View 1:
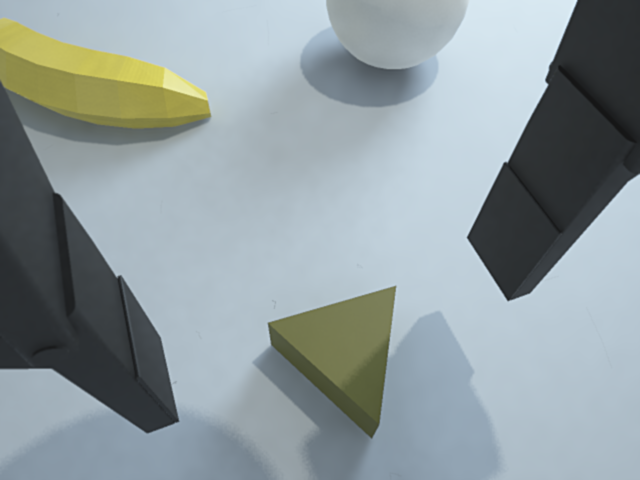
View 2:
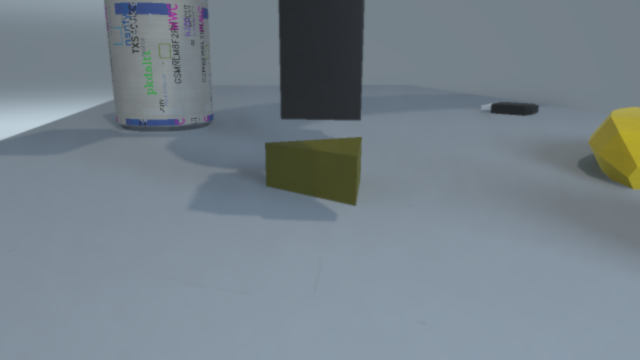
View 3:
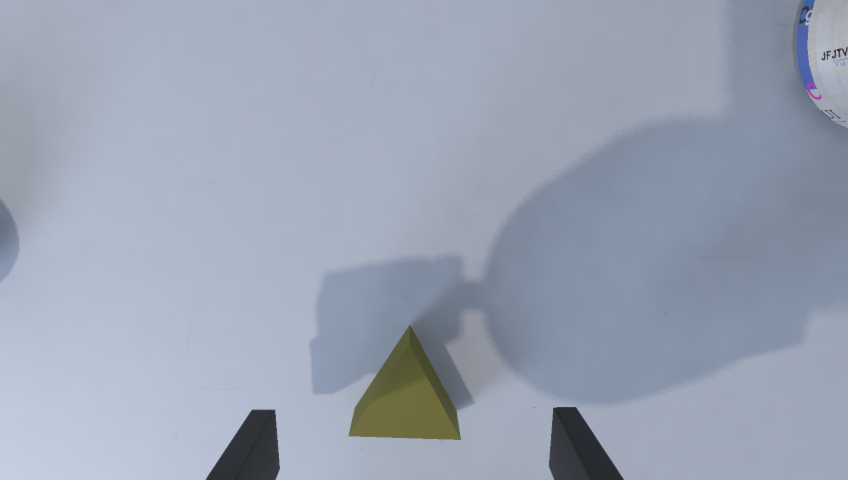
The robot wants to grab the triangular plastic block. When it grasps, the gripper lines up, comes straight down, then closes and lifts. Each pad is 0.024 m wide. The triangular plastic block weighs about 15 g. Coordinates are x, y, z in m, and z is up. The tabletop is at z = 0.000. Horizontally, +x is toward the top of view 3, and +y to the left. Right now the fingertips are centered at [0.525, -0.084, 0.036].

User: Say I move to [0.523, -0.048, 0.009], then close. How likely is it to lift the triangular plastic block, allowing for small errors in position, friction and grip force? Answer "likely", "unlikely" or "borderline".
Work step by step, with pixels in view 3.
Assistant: Open fingertips: [208, 400] and [443, 398]
Their height above the table: 0.009 m
Way in: a finger hits the triangular plastic block at [445, 411].
Answer: unlikely

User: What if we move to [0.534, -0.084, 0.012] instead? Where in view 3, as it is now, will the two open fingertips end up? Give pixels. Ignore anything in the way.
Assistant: [294, 380] and [534, 378]
